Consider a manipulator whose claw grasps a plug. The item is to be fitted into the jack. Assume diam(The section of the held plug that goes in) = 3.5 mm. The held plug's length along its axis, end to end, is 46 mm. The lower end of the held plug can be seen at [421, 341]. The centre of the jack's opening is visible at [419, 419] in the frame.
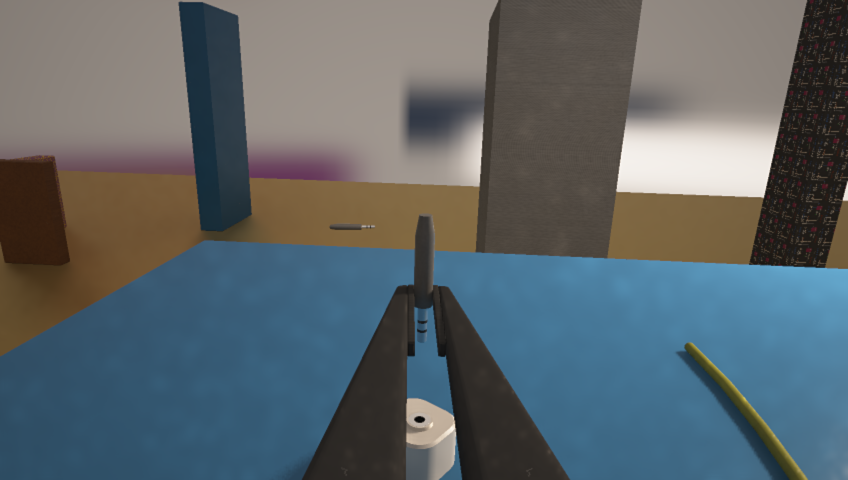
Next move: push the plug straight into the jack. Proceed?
Yes. It's lined up and straight, so push it straight in.
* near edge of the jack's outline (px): [419, 423]
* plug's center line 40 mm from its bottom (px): [425, 232]
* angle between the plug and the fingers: 90°
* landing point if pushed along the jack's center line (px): [419, 419]
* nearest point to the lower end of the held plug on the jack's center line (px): [421, 341]
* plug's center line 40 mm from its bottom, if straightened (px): [424, 232]
